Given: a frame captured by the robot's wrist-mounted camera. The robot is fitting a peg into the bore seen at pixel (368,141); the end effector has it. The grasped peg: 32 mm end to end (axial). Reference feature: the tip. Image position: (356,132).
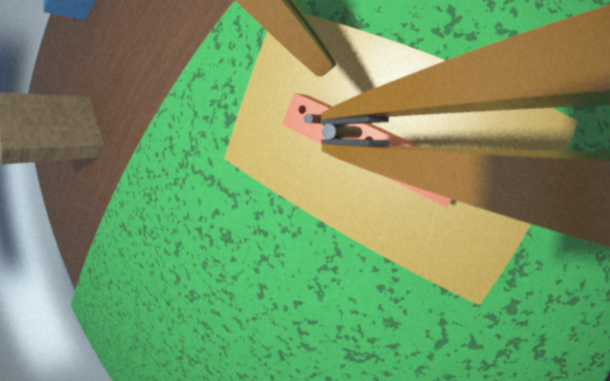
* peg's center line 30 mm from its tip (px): (330,131)
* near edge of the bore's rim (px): (373,140)
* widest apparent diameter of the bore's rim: 10 px
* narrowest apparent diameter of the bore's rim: 10 px
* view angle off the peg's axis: 20.7°
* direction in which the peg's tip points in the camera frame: [0.43, 0.00, 0.90]
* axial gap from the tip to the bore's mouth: 41.7 mm
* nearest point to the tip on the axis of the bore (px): (343,144)
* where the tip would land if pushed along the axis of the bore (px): (379,131)
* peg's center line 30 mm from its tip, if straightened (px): (331,133)
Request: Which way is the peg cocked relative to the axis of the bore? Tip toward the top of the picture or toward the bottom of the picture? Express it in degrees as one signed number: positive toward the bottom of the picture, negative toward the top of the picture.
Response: +1.5
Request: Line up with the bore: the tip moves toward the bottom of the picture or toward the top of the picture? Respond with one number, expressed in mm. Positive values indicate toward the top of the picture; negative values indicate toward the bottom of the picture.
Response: -5.5
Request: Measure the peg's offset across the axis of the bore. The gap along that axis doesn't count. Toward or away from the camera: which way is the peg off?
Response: Toward the camera
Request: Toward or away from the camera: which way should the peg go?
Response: Away from the camera
